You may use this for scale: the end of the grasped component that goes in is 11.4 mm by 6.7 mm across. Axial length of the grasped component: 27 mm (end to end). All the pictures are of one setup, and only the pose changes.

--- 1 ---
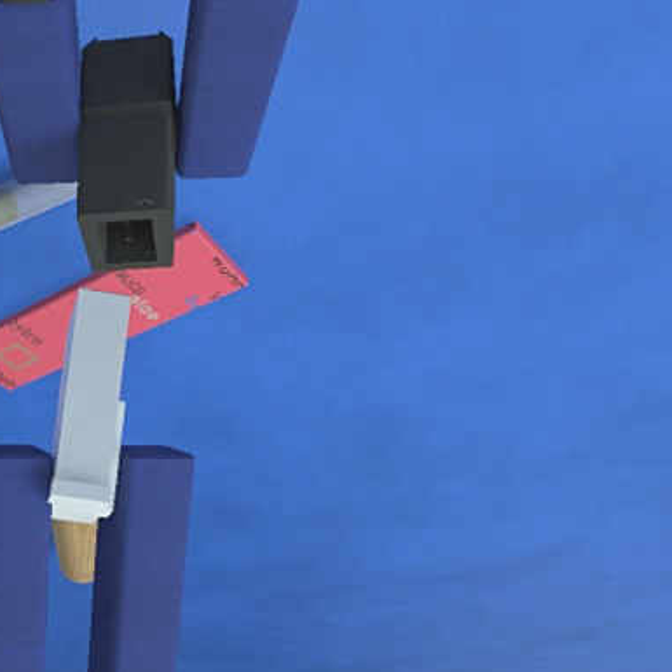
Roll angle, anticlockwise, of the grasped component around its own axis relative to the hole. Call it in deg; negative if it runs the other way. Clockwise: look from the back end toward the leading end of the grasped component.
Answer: -16
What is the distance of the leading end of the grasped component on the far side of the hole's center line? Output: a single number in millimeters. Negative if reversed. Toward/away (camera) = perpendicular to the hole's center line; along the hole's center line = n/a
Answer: 1.2
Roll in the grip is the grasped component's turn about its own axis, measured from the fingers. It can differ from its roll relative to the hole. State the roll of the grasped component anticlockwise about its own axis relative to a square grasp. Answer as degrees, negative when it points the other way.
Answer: 10
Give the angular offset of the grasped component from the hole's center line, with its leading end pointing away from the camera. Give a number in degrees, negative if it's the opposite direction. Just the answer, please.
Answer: 4
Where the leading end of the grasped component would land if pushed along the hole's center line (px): (100, 247)

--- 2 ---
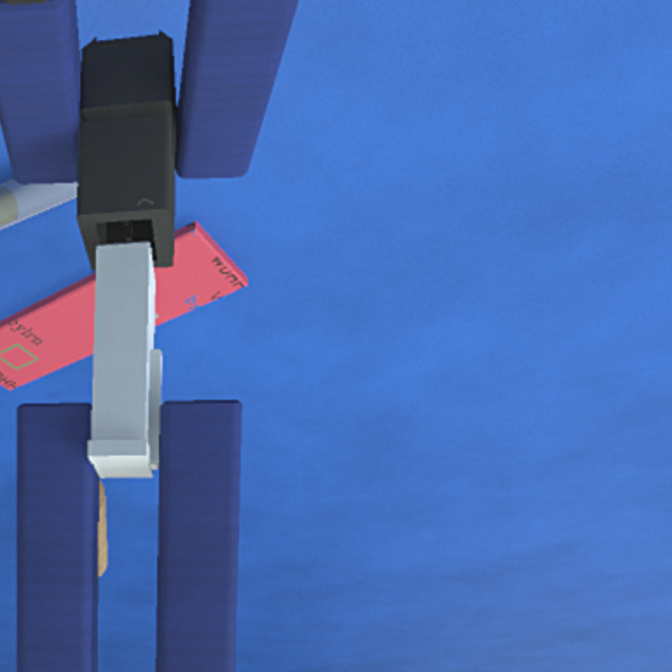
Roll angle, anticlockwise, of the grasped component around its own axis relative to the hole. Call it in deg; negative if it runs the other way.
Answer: 0
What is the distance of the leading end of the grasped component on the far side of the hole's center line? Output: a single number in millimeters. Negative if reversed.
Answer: 0.1
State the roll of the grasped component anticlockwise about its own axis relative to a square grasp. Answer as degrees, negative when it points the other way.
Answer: 2
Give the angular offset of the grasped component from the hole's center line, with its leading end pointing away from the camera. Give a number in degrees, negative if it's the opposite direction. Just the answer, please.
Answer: 0
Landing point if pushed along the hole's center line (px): (127, 242)
